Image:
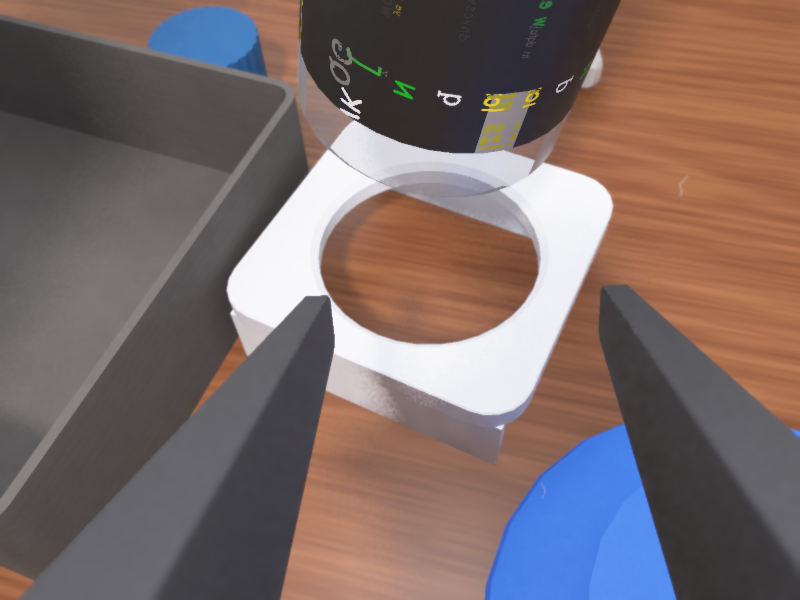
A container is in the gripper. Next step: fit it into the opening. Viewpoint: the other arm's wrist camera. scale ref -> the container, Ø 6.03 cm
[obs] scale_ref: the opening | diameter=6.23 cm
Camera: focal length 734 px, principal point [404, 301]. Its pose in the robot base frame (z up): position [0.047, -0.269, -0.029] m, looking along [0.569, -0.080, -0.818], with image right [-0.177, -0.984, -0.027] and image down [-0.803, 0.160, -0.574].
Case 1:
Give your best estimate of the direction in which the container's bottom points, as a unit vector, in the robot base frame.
[0.08, 0.16, -0.98]
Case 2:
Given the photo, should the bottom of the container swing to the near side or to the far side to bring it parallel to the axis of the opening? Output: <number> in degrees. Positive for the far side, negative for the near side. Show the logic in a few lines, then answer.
If it were straight, the container would be seen about 50° from end-on
It's seen about 48° from end-on
Its tail end leans 50 - 48 = 2° to the near side, so its bottom points to the far side
Final answer: -2
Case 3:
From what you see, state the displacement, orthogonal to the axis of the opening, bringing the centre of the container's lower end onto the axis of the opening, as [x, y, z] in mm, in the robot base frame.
[-4.2, 1.0, 0.0]
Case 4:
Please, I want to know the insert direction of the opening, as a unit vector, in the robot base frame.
[0.00, 0.00, -1.00]
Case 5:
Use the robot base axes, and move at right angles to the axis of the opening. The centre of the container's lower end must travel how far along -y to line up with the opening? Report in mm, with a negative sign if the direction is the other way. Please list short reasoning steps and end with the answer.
Move right ≈ -0.2 mm, along [-0.20, -0.98, 0.00]
Move to the far side ≈ -4.3 mm, along [0.98, -0.20, 0.00]
y: -0.2 × -0.98 + -4.3 × -0.2 = 1.1 mm
Final answer: -1.1
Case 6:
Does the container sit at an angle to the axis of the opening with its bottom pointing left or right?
Left
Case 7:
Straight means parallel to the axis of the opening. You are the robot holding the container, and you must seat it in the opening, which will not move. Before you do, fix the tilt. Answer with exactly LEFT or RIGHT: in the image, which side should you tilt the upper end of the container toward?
LEFT
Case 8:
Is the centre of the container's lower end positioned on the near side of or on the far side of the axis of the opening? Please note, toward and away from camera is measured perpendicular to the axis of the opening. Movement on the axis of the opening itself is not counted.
Far side
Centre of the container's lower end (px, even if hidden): [429, 100]
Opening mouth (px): [428, 245]
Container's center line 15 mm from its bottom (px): [442, 47]
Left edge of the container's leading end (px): [306, 84]
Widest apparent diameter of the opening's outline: 224 px
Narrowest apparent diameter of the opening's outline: 173 px
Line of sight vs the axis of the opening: 39°
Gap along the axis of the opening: 47.1 mm
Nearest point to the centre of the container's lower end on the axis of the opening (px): [429, 113]
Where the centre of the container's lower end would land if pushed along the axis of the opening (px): [429, 234]
